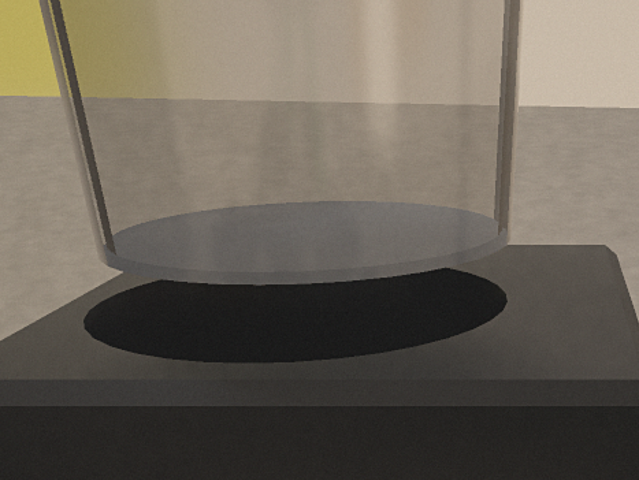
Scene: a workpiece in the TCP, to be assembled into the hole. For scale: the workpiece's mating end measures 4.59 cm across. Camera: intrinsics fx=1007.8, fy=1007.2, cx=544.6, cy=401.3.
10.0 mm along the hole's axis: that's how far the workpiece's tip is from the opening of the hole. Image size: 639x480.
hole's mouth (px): [304, 301]
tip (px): [312, 238]
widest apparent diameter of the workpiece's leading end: 412 px
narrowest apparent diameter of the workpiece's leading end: 75 px
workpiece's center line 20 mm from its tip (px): [297, 55]
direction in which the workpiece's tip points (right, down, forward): [0.00, 0.94, 0.34]
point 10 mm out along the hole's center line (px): [297, 223]
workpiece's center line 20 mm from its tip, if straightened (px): [297, 55]
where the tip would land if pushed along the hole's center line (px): [318, 322]

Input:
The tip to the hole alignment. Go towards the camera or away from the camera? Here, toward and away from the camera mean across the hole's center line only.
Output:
away

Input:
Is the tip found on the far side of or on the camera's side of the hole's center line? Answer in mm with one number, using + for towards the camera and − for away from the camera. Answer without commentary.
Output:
11.0
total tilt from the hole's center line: 0 degrees
